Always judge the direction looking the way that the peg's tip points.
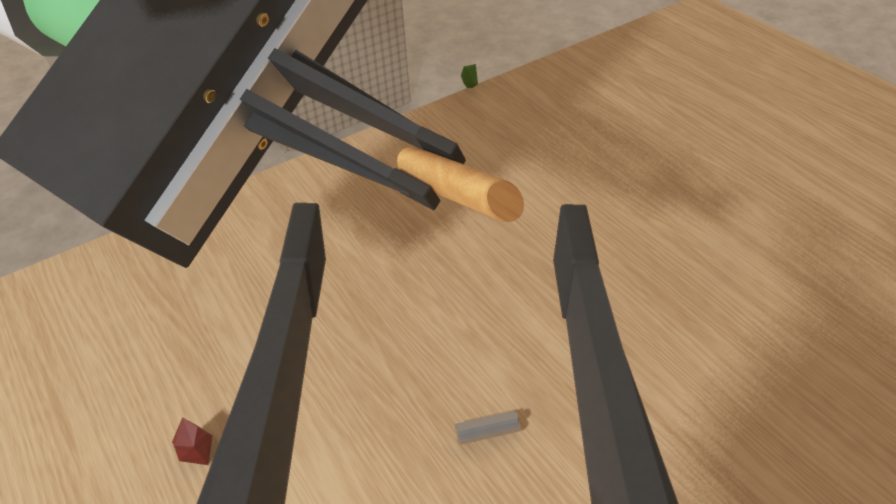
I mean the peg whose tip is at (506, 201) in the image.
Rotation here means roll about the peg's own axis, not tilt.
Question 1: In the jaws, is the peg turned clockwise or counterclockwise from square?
Clockwise

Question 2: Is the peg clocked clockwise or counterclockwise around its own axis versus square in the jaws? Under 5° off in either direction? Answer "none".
Clockwise
